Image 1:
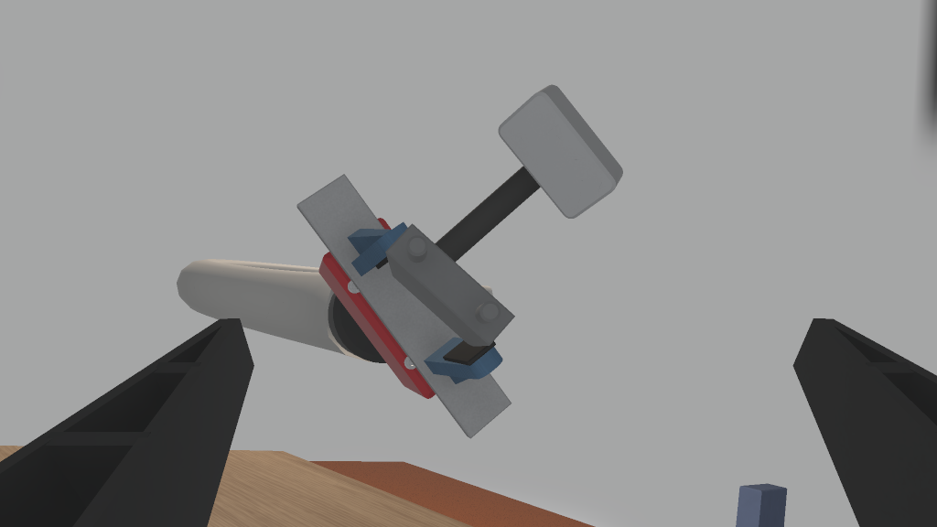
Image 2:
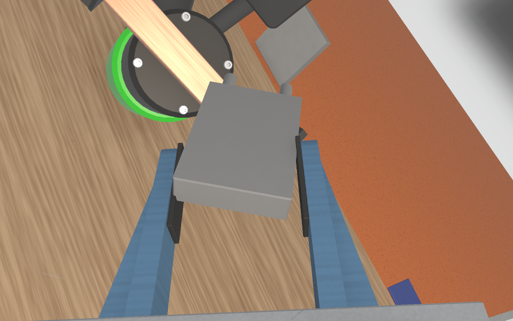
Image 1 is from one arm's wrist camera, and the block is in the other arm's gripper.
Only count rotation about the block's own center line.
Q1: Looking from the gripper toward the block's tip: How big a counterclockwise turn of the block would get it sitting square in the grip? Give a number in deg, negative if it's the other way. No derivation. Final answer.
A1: 11
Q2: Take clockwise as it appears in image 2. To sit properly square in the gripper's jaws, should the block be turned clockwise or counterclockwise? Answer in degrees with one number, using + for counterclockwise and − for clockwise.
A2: 11
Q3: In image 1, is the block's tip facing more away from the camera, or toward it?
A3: Toward
